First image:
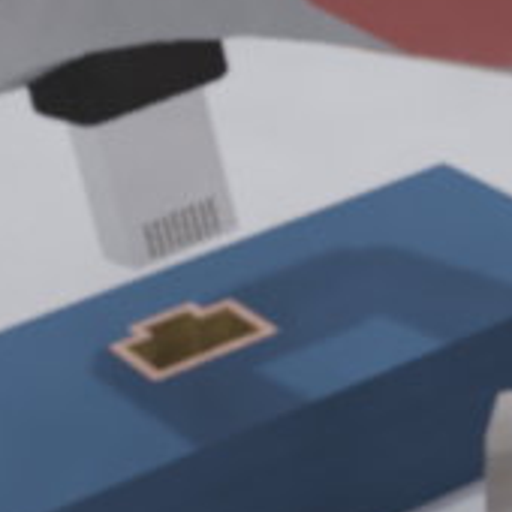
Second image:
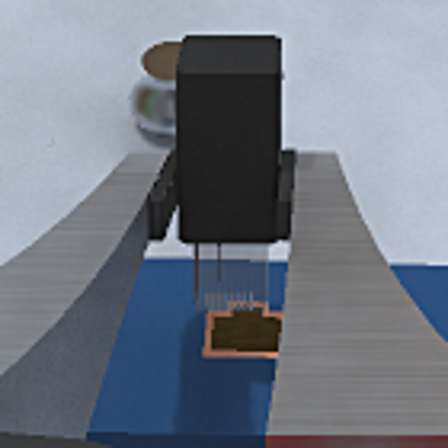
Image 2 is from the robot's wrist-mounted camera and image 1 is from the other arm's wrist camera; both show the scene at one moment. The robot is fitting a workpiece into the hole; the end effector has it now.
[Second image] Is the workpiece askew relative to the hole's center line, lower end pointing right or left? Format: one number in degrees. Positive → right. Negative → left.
1
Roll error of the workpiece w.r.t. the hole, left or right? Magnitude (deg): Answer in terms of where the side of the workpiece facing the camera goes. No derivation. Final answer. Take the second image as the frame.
1 degree left
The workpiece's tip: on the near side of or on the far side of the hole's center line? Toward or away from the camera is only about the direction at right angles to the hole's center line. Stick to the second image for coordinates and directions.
Near side
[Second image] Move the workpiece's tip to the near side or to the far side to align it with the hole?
Far side
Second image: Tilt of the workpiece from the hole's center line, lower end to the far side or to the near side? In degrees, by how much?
10 degrees to the near side
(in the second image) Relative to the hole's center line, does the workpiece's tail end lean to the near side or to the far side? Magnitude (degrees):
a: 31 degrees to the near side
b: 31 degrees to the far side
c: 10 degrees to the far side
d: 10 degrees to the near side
c
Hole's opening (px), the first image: (193, 339)
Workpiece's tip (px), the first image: (171, 245)
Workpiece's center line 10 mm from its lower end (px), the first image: (145, 146)
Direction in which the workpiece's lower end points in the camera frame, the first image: [0.24, 0.93, 0.30]
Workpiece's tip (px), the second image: (231, 299)
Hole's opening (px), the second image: (246, 334)
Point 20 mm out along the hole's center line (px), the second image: (248, 251)
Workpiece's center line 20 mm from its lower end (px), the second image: (231, 194)
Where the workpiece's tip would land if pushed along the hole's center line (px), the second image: (230, 350)
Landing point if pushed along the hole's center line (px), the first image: (189, 359)
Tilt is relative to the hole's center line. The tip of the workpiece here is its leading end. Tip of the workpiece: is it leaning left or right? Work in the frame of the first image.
Right.
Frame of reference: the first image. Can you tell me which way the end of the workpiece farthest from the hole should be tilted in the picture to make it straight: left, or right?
Right
